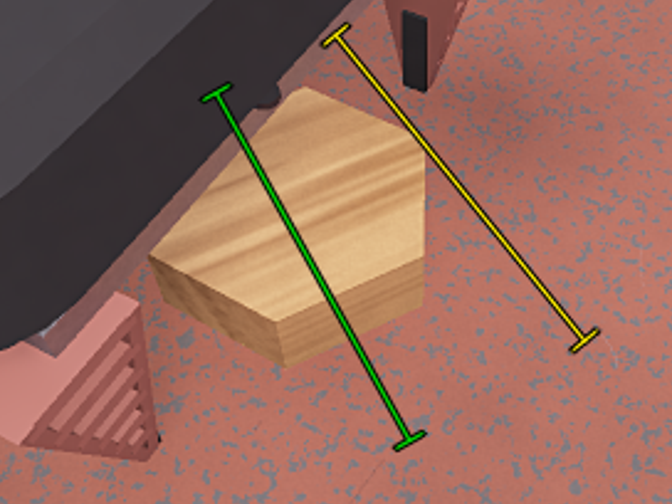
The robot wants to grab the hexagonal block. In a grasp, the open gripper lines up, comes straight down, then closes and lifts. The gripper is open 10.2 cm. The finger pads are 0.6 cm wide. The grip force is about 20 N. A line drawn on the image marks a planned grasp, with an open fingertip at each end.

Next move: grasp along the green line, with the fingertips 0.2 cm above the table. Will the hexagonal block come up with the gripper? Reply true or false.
true
